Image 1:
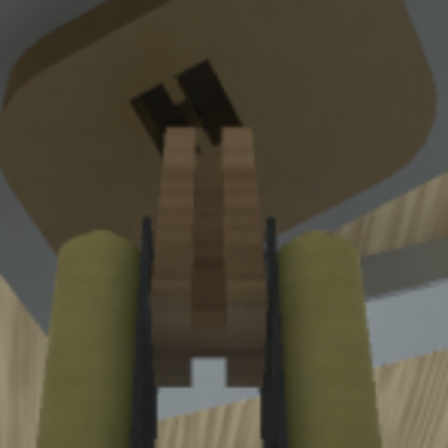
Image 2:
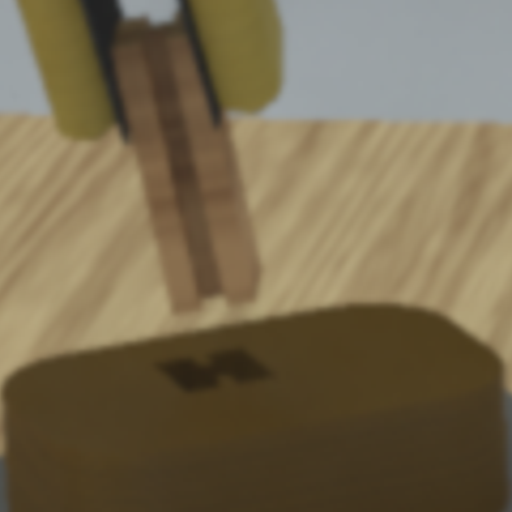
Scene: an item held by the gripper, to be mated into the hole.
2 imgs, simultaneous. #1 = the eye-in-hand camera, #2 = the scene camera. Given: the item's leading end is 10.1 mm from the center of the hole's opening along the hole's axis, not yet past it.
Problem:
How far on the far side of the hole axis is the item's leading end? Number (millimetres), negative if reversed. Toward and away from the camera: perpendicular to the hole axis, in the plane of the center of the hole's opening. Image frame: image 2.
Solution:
-2
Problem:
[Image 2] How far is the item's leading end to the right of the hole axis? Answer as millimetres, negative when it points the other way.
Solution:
1
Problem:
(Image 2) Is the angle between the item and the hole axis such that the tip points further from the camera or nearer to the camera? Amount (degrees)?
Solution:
Further, 3 degrees
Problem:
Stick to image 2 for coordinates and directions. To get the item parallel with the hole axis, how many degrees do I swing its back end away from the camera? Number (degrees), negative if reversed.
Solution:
3
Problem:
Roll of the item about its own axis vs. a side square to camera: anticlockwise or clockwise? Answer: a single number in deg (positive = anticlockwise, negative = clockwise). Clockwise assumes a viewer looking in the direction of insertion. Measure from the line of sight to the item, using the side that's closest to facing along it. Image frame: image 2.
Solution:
-9
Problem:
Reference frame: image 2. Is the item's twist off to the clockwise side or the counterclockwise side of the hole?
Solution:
clockwise
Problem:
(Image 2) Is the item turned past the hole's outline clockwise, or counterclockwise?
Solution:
clockwise
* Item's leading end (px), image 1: [208, 164]
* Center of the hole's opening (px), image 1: [188, 115]
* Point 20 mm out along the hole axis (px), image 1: [213, 183]
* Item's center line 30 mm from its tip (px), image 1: [208, 328]
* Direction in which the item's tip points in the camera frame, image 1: [0.00, -0.53, 0.85]
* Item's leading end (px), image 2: [217, 292]
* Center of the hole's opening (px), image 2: [214, 370]
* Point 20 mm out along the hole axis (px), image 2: [206, 202]
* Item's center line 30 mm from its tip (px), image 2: [162, 45]
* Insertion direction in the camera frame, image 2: [0.04, 0.97, 0.24]
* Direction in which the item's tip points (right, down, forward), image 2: [0.19, 0.93, 0.30]
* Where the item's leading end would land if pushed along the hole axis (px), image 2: [221, 376]
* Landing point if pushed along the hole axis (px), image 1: [196, 132]
